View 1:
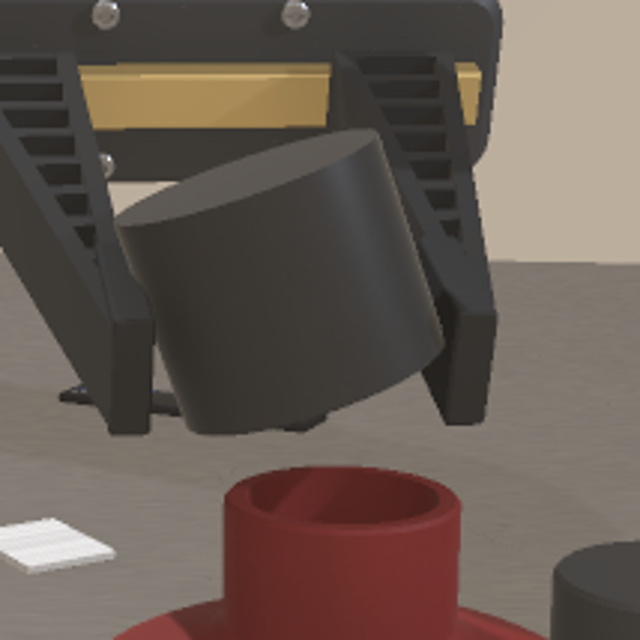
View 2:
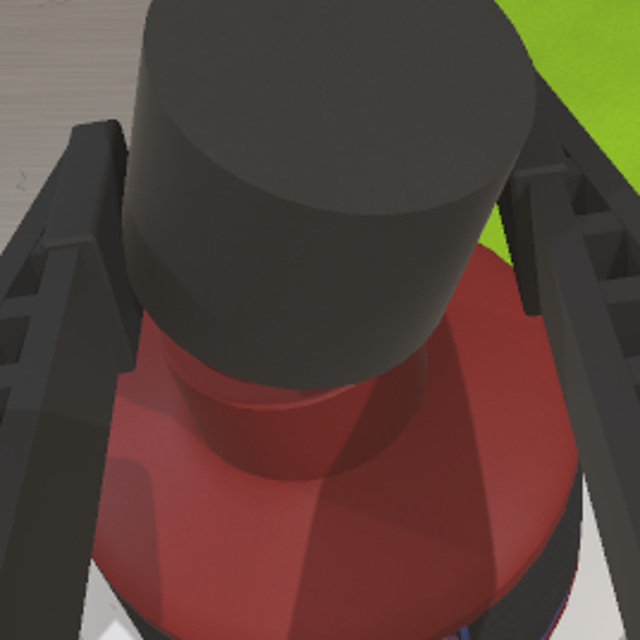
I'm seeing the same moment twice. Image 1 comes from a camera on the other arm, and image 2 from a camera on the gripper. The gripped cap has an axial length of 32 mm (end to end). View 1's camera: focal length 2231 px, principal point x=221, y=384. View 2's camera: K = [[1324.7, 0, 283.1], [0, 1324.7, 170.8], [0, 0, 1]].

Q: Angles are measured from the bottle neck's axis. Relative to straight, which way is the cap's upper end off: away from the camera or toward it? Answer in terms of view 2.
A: Its upper end is off toward the camera.

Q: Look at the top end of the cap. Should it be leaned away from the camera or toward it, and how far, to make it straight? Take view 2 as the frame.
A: Away from the camera, 6 degrees

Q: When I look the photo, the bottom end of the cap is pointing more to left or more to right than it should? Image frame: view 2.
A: left

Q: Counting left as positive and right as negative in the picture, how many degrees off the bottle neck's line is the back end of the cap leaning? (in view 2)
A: -18°

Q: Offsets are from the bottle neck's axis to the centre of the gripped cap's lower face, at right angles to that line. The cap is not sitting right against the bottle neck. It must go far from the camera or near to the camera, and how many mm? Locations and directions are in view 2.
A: Far from the camera, by 5.5 mm.
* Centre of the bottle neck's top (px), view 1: x=342, y=495
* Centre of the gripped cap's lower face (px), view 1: x=315, y=382
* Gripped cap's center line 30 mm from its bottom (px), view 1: x=249, y=189
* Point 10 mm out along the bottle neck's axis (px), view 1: x=344, y=429
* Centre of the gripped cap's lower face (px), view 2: x=288, y=242
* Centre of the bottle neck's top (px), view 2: x=281, y=290
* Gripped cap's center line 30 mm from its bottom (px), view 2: x=339, y=68
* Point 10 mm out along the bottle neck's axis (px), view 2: x=267, y=243
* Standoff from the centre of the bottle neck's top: 15.8 mm
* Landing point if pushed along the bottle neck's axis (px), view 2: x=309, y=319
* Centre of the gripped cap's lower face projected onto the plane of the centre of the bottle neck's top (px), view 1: x=312, y=487
